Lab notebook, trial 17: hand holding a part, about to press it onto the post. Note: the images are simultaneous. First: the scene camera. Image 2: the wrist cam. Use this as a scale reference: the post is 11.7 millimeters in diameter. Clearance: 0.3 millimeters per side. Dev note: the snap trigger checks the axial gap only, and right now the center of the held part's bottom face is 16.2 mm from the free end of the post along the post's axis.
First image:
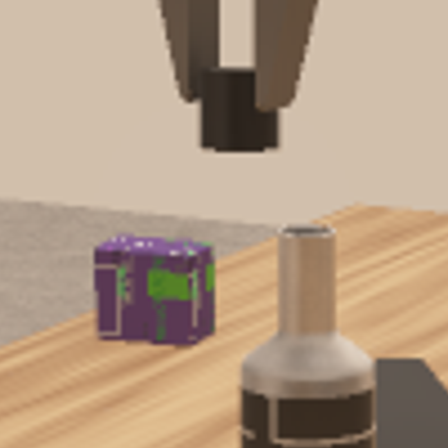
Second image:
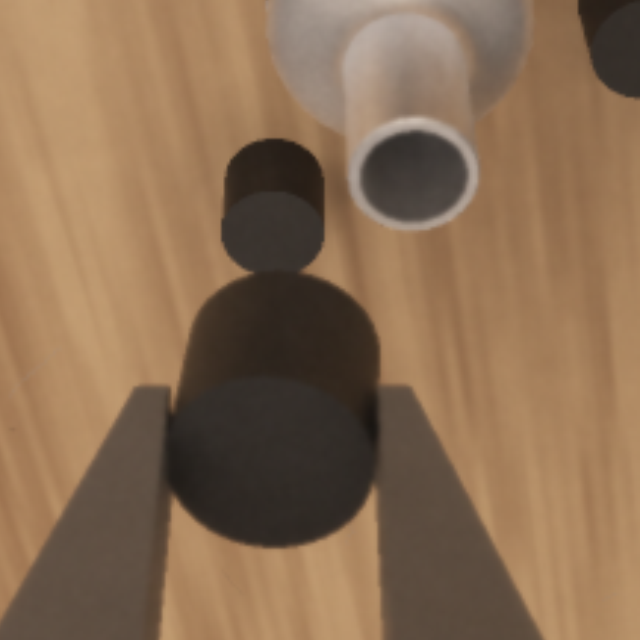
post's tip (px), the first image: (307, 230)
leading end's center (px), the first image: (240, 148)
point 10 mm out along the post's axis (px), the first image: (307, 180)
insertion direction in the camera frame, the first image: [0.01, 0.98, 0.20]
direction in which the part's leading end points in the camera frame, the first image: [0.00, 1.00, 0.10]
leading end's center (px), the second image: (284, 352)
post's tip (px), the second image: (413, 177)
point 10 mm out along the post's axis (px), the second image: (419, 241)
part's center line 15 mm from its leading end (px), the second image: (269, 459)
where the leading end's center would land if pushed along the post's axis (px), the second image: (286, 242)
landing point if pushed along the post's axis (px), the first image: (240, 229)
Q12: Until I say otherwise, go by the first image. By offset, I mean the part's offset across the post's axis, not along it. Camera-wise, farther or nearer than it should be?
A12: Farther
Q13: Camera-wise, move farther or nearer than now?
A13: Nearer
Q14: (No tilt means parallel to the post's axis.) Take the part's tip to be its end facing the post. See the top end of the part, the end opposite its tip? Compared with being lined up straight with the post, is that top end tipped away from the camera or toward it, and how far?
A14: Away from the camera, 6 degrees.
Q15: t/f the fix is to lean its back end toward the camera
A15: true
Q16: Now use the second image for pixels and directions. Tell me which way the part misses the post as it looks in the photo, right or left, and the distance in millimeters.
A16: Left, 11.6 millimeters
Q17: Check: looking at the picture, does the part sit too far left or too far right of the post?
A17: Too far left
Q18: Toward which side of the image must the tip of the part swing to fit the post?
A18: Left
